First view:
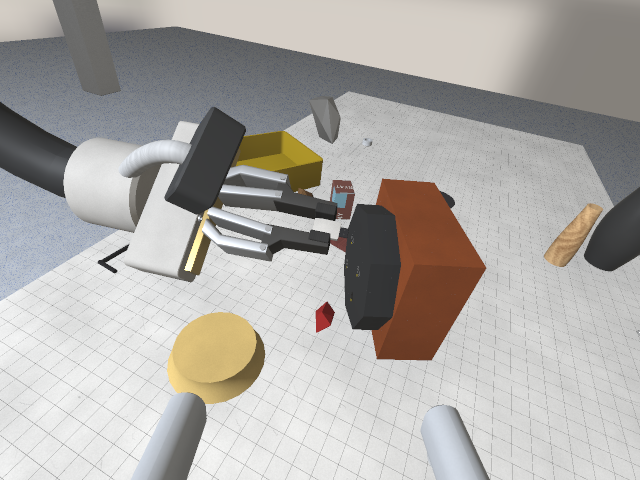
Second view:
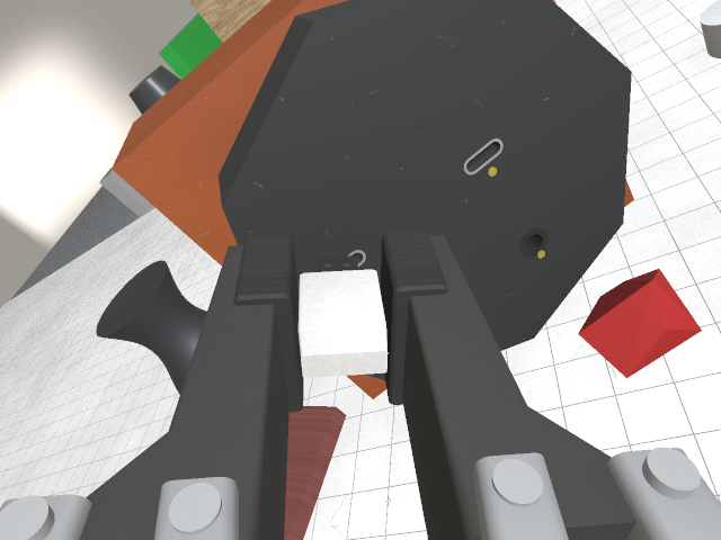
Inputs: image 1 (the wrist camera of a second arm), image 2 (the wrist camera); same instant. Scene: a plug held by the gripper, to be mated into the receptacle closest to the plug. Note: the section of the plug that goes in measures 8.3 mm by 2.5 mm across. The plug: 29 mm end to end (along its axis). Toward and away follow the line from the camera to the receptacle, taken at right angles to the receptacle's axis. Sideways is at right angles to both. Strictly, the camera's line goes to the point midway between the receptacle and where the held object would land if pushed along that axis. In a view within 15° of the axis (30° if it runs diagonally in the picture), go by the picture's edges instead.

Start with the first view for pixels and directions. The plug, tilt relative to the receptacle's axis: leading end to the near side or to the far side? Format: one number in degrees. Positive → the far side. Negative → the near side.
-10
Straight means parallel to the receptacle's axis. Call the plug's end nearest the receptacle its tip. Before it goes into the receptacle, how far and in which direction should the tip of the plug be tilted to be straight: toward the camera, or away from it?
10° away from the camera
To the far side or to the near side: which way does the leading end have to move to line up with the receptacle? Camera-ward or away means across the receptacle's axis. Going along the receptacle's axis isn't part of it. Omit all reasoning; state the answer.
Far side
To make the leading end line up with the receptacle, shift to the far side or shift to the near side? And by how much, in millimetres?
3.2 mm to the far side
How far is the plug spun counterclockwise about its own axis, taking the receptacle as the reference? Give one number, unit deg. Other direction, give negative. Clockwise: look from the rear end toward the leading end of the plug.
-34
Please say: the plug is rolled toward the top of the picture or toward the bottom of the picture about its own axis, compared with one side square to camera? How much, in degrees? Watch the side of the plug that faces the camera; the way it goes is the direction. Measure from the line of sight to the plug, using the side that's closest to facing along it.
Can't tell exactly from this view: probably between 38° up and 7° down. I'd look again from closer, or from another side.
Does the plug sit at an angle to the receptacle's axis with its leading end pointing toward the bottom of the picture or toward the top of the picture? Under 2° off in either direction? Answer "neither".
Down
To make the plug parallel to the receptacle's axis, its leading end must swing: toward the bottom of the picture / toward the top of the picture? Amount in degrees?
8° up
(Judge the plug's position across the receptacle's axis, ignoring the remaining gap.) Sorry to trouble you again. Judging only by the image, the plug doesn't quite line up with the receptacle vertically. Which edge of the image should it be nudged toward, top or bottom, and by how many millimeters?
Bottom, 4.1 mm
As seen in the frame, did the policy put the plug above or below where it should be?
Above
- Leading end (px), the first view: x=348, y=233
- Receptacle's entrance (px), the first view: x=352, y=239
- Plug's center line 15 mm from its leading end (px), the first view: x=329, y=229
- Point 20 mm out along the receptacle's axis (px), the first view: x=328, y=237
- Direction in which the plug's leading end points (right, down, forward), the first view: [0.97, 0.21, -0.08]
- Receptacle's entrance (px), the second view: x=346, y=266
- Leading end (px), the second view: x=337, y=260
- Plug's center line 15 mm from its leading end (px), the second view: x=340, y=308
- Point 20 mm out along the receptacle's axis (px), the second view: x=373, y=316
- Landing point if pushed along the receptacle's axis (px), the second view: x=332, y=251
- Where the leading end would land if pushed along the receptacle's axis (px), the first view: x=353, y=234
